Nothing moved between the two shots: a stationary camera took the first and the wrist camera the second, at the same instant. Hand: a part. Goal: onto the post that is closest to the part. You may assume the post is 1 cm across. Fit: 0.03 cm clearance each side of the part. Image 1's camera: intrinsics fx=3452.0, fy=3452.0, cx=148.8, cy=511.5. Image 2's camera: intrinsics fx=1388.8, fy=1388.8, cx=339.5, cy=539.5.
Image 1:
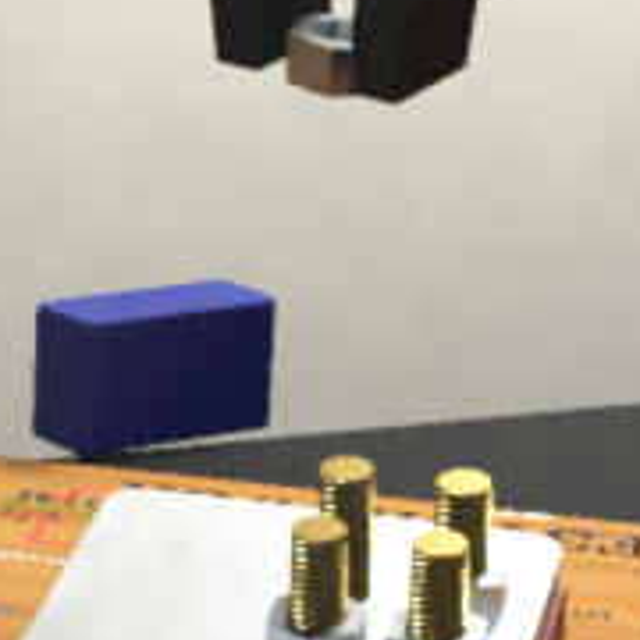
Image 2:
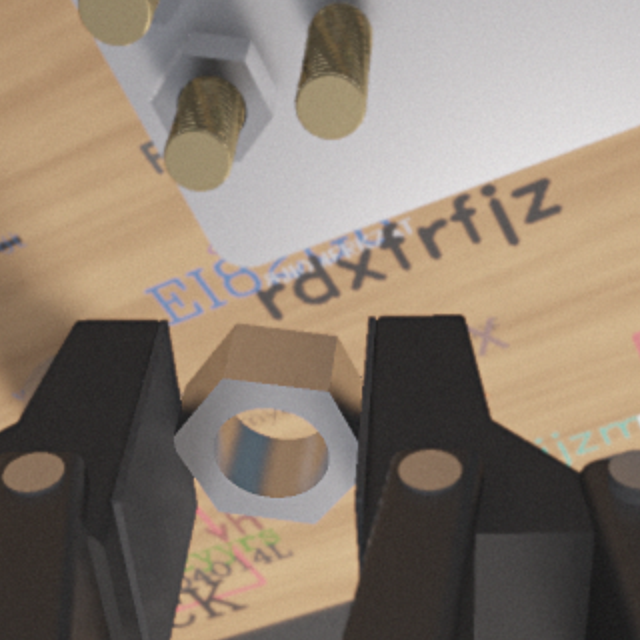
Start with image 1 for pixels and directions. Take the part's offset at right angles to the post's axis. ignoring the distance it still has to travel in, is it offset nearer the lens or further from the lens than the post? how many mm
nearer the lens, 4.2 mm
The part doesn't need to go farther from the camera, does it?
Yes, it does.
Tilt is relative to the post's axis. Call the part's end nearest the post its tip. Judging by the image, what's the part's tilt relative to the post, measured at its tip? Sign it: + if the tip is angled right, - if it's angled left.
-3°
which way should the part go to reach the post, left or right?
right
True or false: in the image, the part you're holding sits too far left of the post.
True
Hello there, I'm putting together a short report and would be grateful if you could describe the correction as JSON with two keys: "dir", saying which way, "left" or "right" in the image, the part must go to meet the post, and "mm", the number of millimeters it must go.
{"dir": "right", "mm": 3.1}
